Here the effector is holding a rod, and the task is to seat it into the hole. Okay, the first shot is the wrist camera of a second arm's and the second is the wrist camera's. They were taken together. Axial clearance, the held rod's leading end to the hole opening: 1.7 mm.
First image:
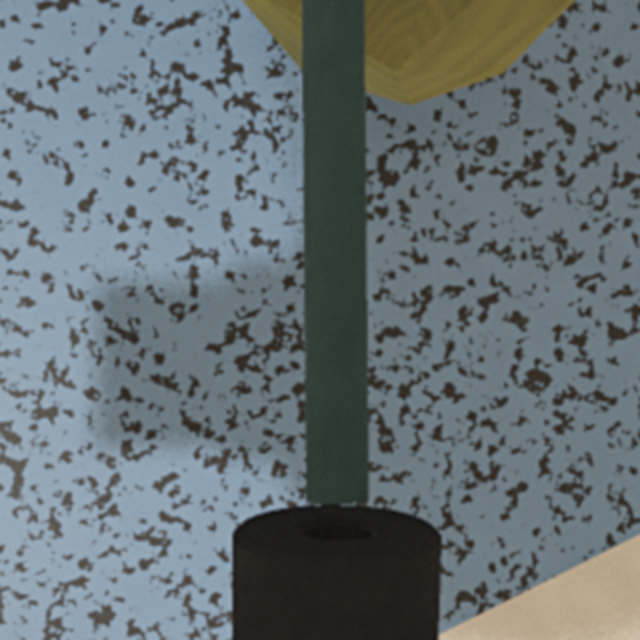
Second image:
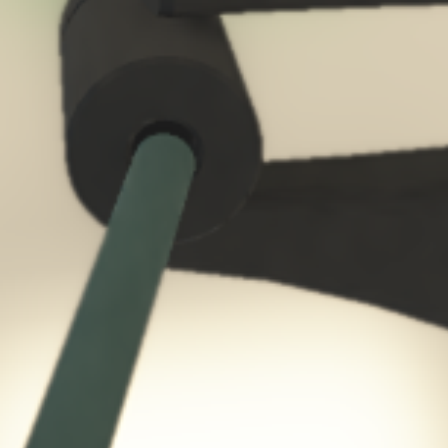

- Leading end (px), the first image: (337, 501)
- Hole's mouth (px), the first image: (337, 528)
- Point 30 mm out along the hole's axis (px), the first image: (345, 41)
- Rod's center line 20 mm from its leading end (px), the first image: (334, 187)
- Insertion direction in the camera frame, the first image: [-0.02, 0.98, 0.18]
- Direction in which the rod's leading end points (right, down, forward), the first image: [0.01, 1.00, -0.01]
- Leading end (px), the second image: (164, 162)
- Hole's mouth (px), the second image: (164, 154)
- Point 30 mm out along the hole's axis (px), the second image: (204, 348)
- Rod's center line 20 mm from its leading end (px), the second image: (121, 290)
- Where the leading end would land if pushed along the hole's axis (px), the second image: (162, 154)
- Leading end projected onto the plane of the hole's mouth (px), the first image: (337, 528)
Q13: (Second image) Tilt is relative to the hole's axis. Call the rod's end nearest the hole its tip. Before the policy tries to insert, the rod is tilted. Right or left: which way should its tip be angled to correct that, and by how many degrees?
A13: Left, 11 degrees
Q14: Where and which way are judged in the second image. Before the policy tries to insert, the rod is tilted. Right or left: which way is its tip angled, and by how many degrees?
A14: Right, 11 degrees
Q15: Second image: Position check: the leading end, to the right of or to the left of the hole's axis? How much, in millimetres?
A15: 0 mm
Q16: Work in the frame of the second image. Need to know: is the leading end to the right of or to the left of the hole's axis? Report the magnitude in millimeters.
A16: 0 mm
